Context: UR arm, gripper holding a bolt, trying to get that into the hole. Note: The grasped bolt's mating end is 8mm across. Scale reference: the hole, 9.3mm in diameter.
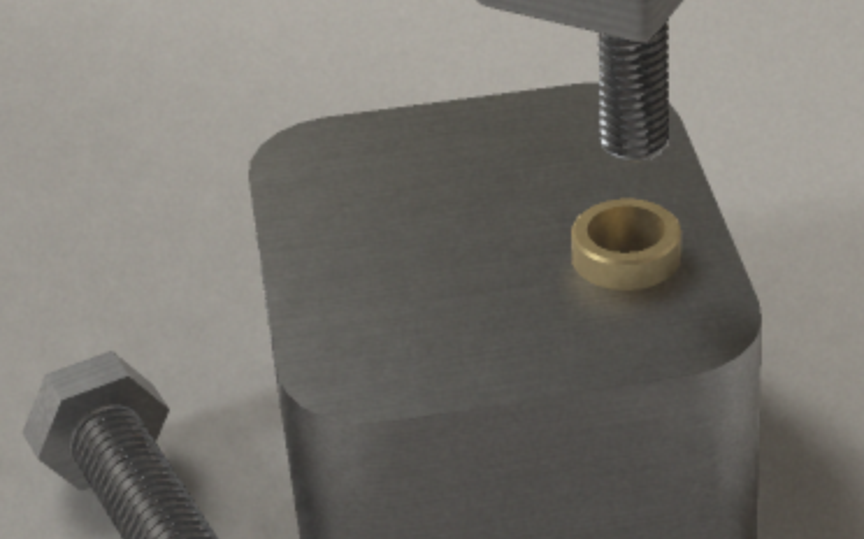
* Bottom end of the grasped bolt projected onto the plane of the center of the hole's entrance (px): [636, 234]
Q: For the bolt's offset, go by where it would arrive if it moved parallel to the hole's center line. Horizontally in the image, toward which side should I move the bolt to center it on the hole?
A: The left.
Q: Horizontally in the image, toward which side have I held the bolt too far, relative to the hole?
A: The right.
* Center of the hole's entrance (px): [626, 229]
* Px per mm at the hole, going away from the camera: 5.1
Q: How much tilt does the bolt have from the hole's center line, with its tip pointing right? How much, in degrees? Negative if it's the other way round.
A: 0.0
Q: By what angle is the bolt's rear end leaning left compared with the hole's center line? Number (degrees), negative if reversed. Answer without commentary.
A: 0.0
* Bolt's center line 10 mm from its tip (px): [633, 69]
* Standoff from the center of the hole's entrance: 13 mm
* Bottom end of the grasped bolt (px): [635, 143]
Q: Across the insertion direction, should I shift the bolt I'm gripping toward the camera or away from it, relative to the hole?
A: I should shift it away from the camera.
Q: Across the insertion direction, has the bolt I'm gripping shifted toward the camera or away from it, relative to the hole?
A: It has shifted toward the camera.
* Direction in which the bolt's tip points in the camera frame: [0.03, 0.80, 0.60]
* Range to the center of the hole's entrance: 27.3 cm
